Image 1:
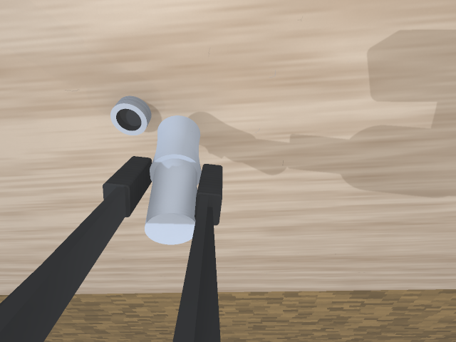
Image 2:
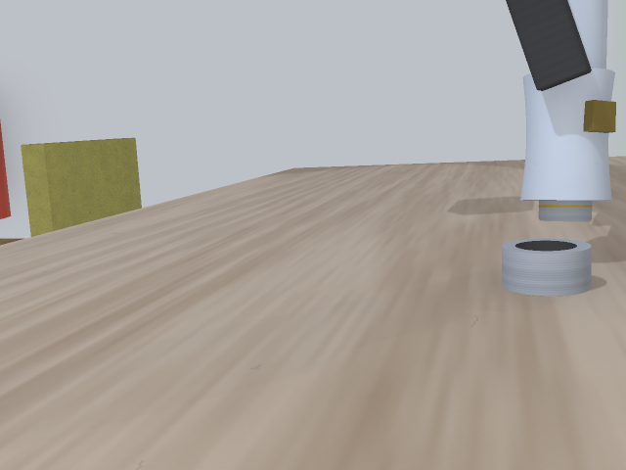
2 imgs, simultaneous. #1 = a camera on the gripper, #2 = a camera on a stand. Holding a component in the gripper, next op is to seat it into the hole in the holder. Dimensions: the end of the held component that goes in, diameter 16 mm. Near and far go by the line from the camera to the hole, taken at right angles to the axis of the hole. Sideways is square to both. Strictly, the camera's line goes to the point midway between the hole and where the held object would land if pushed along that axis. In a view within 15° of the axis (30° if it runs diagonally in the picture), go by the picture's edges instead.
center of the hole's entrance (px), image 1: (128, 120)
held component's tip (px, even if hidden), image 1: (179, 129)
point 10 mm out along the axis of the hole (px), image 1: (123, 127)
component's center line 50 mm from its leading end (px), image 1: (175, 180)
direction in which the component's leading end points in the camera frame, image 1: [-0.10, -0.65, 0.75]
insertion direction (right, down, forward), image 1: [0.02, -0.64, 0.77]
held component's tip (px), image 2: (564, 221)
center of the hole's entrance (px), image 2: (545, 245)
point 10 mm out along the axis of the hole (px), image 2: (545, 209)
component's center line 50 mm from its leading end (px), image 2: (568, 62)
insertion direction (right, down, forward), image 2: [0.05, 0.99, 0.15]
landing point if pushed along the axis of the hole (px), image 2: (564, 227)
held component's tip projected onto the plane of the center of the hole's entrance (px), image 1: (180, 127)
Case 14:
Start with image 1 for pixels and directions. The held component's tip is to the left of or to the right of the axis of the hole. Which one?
right
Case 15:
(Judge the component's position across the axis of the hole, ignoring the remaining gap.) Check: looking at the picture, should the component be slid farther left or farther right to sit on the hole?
Farther left
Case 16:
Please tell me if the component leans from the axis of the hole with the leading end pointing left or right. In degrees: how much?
left, 7°
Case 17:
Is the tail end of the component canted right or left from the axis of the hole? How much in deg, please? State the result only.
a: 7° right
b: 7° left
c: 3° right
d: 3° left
a
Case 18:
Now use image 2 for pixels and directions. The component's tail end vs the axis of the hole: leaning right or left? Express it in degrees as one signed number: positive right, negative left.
1
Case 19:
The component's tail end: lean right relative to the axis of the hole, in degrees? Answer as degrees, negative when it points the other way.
1
